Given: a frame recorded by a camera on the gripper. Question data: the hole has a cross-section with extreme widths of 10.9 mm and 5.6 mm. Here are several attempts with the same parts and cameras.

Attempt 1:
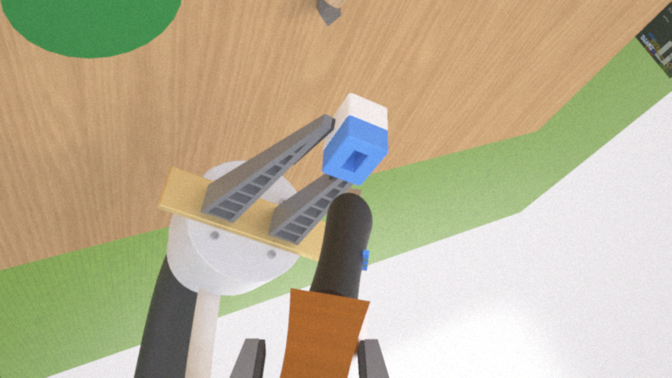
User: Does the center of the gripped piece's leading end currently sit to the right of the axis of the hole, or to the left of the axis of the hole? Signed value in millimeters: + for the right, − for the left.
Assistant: 0.3
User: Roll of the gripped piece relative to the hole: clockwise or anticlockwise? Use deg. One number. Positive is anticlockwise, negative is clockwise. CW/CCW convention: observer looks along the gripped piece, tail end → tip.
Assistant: 26
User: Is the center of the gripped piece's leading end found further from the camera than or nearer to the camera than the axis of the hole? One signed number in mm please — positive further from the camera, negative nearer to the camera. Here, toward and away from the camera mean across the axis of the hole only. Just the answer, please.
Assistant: -10.4

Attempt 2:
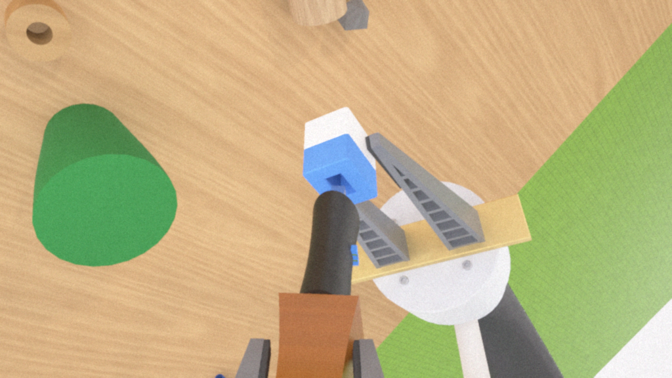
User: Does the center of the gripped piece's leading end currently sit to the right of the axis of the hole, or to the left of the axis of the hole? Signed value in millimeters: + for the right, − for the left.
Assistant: -0.4
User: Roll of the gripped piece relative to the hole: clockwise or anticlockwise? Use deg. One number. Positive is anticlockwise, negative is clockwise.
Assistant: -23
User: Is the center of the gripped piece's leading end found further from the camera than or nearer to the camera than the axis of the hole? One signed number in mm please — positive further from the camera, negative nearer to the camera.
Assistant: -0.1

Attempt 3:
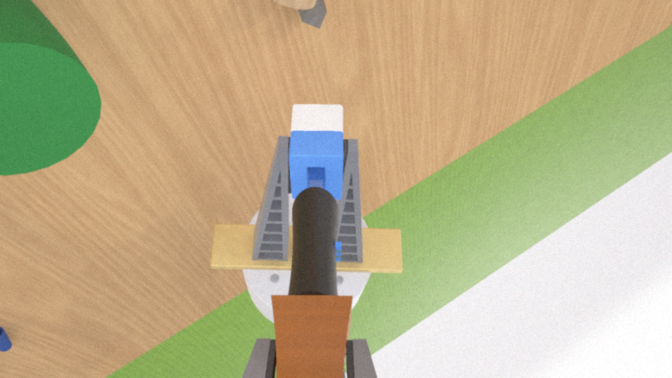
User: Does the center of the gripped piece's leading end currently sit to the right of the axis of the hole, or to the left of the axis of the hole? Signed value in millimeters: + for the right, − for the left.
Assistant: 0.0
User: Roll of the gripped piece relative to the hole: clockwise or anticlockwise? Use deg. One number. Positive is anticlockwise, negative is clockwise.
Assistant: 0
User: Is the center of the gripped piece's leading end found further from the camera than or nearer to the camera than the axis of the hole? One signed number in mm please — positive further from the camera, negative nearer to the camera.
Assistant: 0.0

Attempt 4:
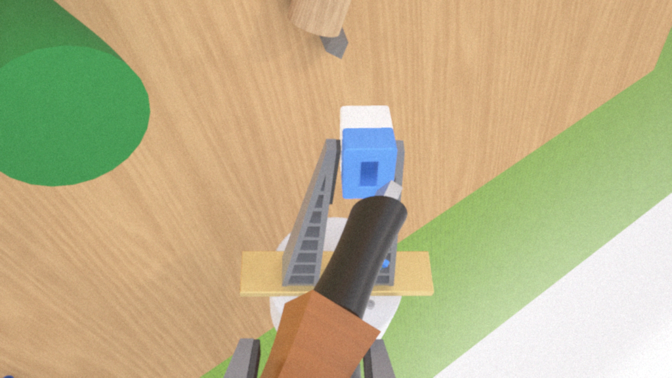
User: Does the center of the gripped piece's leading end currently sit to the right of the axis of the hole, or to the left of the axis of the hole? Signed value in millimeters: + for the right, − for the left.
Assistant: 5.8
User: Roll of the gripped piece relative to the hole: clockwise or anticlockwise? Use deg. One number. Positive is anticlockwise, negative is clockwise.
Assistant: -27
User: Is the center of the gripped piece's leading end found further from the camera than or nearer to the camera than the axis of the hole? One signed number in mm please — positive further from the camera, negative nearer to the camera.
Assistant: -4.9

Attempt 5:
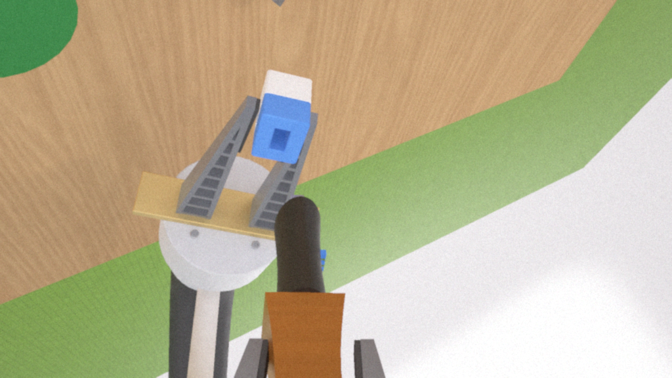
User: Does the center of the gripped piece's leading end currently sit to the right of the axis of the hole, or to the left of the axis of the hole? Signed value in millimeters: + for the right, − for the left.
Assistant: 7.3
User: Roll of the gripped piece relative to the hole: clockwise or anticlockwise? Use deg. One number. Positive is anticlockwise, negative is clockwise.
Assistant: 9
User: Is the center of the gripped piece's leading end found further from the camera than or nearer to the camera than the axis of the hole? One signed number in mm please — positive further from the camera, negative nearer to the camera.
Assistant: 1.9

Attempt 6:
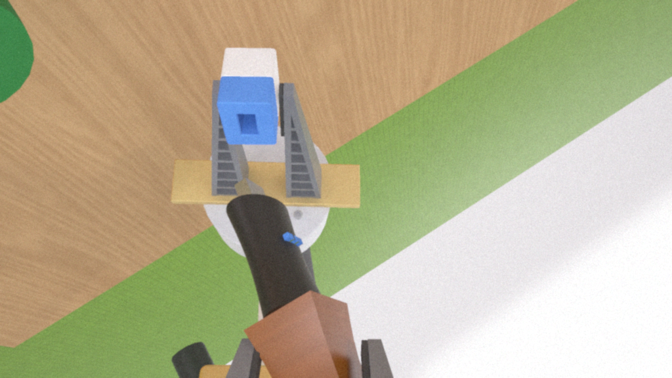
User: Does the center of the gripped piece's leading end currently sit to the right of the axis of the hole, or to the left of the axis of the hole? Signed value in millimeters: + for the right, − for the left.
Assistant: 2.1
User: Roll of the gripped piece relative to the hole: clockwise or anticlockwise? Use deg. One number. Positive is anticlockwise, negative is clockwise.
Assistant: 28
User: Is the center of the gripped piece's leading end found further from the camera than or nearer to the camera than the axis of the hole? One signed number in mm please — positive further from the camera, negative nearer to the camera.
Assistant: 0.2

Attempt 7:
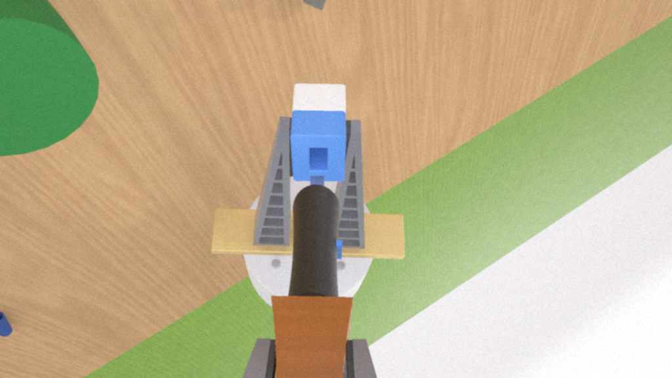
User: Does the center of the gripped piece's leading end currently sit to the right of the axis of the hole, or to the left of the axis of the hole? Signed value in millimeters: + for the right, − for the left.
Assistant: -0.1
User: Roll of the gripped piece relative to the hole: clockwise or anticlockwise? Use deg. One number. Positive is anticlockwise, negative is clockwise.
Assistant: 0
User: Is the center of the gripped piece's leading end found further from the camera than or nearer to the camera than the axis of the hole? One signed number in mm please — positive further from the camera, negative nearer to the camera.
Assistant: 4.3

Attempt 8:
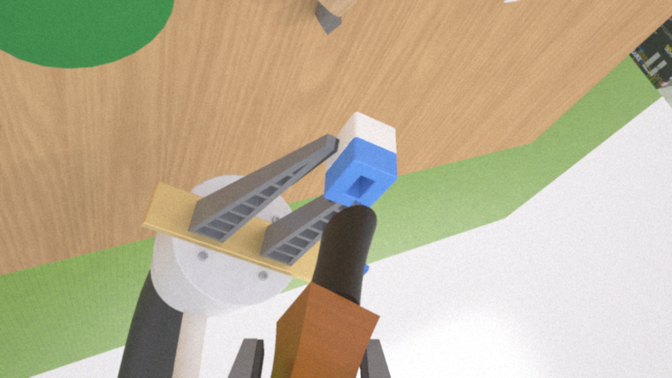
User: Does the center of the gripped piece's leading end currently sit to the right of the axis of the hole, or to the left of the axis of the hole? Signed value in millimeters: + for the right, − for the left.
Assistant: -2.0
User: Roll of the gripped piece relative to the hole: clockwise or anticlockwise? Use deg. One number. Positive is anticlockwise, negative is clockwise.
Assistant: 2
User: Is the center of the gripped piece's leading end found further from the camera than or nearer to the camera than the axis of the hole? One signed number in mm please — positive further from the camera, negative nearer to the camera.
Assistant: 1.9
